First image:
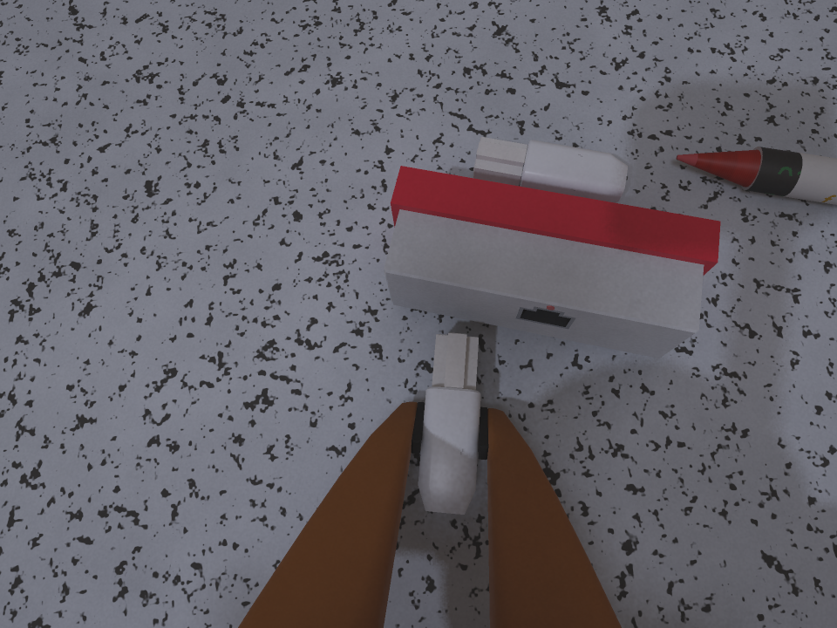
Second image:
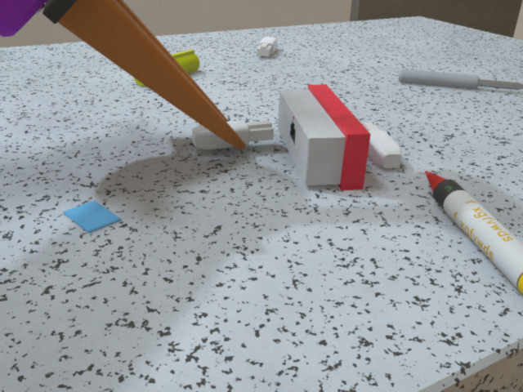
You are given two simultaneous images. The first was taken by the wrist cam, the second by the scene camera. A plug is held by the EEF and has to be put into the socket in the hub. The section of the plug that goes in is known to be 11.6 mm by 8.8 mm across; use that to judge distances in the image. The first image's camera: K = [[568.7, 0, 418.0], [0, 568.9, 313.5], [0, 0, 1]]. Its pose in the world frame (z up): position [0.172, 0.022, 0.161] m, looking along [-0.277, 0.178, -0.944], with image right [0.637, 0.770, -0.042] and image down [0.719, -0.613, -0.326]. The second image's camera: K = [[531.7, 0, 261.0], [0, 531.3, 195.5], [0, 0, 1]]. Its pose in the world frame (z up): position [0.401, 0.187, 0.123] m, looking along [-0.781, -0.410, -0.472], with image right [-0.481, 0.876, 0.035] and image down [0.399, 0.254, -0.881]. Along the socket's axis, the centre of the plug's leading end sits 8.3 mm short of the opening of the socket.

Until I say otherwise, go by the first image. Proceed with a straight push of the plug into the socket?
No. Swing the plug's back end 8° to the left, pivoting on its tip. Move the plug 22.1 mm to the right and 6.4 mm toward the viewer. Then slide it straight in.
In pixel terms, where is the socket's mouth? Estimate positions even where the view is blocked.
(544, 318)
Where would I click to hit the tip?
(457, 338)
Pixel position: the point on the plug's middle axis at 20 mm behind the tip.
(452, 410)
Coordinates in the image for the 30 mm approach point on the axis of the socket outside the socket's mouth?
(526, 429)
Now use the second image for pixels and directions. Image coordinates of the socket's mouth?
(292, 132)
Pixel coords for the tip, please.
(270, 130)
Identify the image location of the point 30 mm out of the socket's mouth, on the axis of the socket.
(238, 133)
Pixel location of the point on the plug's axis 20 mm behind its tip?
(237, 133)
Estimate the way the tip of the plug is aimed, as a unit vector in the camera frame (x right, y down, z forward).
[0.96, -0.12, 0.26]
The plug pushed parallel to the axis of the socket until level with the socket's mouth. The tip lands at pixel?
(284, 130)
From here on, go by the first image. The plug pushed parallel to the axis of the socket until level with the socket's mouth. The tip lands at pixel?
(463, 311)
